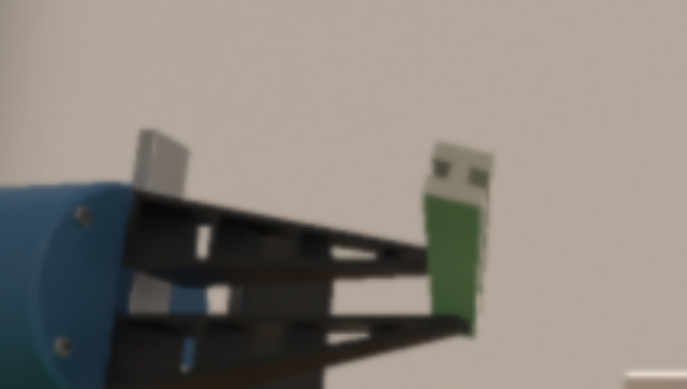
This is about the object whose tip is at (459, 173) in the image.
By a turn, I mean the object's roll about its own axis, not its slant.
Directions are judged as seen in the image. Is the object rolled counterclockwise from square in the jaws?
No
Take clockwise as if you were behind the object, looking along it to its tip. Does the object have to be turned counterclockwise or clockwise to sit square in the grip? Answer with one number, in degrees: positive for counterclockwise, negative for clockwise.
-9
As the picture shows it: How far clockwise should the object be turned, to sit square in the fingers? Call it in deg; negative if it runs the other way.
-9
